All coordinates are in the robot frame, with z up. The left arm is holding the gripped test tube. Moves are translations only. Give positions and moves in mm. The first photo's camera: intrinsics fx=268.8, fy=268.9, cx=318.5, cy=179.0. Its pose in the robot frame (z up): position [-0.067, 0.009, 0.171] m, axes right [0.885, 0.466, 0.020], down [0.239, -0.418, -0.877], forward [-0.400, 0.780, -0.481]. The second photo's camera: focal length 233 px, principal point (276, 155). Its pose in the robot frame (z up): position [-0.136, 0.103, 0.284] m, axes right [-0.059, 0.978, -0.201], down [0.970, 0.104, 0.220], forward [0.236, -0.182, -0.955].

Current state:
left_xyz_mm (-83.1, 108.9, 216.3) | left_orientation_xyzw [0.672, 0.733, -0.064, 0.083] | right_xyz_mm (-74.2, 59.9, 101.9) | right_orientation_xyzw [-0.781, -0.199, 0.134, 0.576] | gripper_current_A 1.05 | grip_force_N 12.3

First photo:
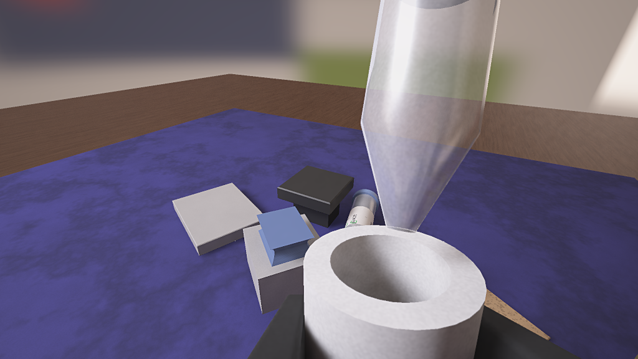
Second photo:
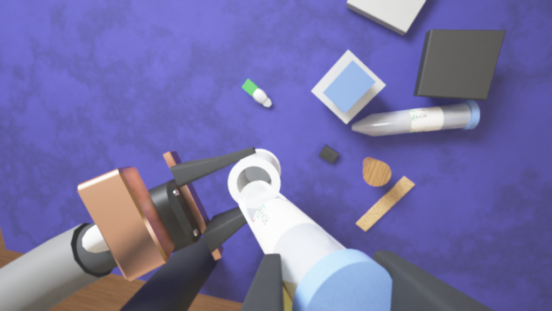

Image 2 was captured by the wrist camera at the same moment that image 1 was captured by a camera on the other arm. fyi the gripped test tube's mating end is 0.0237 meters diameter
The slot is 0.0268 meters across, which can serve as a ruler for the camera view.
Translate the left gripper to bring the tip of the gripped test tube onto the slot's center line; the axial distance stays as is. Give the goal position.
(-85.6, 111.0, 215.6)
